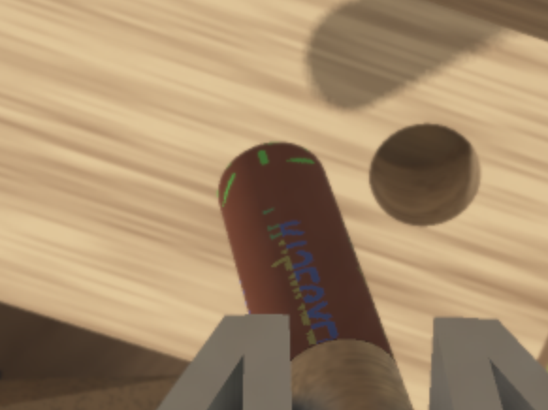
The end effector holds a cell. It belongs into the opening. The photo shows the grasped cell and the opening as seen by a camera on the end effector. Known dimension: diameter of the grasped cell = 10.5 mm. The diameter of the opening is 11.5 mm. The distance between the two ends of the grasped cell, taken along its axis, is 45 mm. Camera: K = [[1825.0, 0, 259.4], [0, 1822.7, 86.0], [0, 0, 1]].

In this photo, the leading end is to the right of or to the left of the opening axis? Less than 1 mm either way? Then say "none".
left
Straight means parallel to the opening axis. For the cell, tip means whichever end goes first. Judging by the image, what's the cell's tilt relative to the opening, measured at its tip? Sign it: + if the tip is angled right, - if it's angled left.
-9°
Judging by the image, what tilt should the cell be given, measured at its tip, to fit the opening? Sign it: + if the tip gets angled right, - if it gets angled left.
9°
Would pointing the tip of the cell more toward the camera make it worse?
Yes
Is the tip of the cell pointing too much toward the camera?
Yes
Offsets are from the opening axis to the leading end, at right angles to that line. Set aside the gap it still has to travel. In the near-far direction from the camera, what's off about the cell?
It's too near the camera.
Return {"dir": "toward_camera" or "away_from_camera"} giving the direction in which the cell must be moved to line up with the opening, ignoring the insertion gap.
{"dir": "away_from_camera"}
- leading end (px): (271, 187)
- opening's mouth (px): (425, 175)
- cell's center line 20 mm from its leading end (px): (311, 311)
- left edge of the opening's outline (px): (369, 181)
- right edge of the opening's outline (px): (481, 169)
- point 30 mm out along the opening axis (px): (453, 312)
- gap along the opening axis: 0.0137 m
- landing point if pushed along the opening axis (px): (271, 132)
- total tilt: 13°
